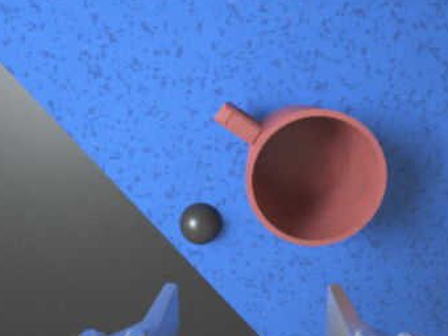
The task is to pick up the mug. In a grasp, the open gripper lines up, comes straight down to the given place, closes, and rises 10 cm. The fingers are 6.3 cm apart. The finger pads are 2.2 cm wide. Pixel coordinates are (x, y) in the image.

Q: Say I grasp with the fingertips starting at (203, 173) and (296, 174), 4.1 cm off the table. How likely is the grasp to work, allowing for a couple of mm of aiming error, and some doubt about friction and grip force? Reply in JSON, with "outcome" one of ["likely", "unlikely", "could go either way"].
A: {"outcome": "likely"}
